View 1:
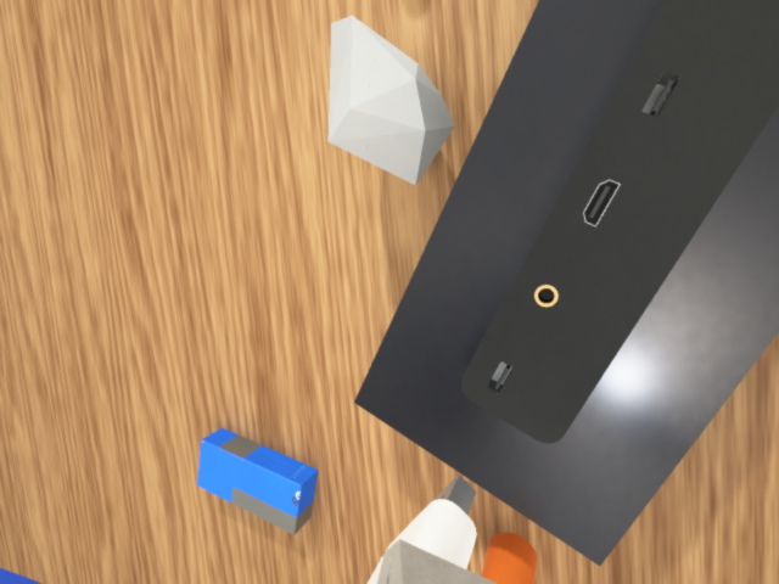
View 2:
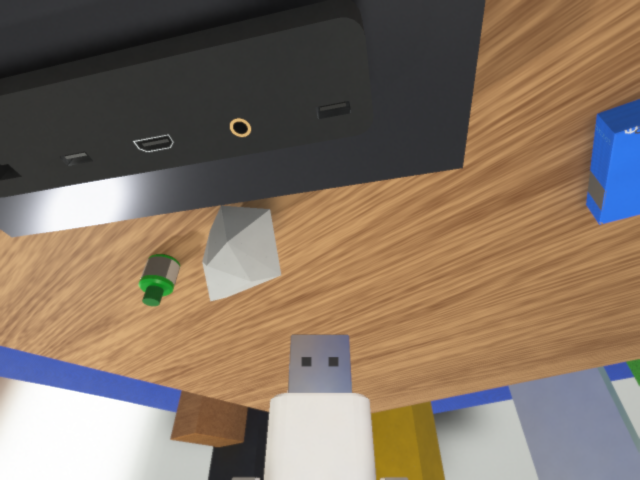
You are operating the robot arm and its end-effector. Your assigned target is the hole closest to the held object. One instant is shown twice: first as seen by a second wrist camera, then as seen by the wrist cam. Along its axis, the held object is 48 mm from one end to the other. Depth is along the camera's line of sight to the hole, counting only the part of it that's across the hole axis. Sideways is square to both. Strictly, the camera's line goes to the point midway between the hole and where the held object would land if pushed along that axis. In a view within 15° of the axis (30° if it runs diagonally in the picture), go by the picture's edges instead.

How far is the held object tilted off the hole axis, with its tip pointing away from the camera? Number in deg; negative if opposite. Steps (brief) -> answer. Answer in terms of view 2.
Tip at [319, 338]
20 mm back along its center line: [319, 447]
If it were straight, that would be at [319, 447]
The difference has a component of 0.0 px away from the camera
At about 1.0 px/mm, that's 0.0 / 1.0 = 0.0 mm
Its back end leans asin(0.0 / 20) = 0° that way
Answer: 0
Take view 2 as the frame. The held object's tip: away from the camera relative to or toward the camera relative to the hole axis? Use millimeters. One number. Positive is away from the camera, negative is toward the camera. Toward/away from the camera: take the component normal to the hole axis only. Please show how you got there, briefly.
View 2: tip at [319, 338], hole at [333, 110]
View 1: tip at [448, 501], hole at [499, 378]
Let g be the gap along the axis, d the offset away from view 2's camera, and s the offset to the right in view 2
s ≈ -4.9 mm
In view 2 it looks 44.7 mm out along the axis: 0.52 g + 0.86 d + 0.03 s = 44.7
In view 1 it looks 1.6 mm across the axis (right is positive): -0.97 d - 0.22 s = 1.6
Solving: g = 87.1 mm, d = -0.5 mm
Answer: -0.5
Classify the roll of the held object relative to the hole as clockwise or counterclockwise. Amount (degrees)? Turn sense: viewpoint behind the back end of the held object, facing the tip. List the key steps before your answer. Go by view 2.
Across its tip, its midline runs from [291, 338] to [348, 338]
Matched to the hole, that would run from [292, 340] to [348, 336]
So it's rolled about 12° clockwise
Answer: clockwise, 12°
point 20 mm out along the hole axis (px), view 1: [490, 396]
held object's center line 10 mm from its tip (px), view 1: [433, 534]
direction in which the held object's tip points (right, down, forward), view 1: [0.38, -0.12, 0.92]
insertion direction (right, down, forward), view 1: [0.38, -0.12, 0.92]
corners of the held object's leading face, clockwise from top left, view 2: [290, 334], [349, 334], [347, 342], [292, 342]
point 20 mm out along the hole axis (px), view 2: [334, 143]
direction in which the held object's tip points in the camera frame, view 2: [0.00, -0.78, 0.63]
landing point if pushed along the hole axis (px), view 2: [319, 109]
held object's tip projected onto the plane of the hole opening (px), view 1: [508, 369]
